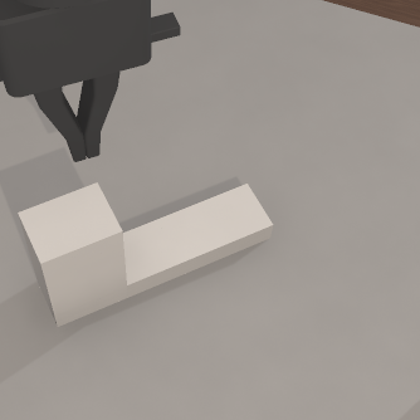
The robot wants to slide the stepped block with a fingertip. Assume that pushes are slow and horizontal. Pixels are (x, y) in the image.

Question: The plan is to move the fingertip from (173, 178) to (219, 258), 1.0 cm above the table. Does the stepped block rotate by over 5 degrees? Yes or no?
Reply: Yes
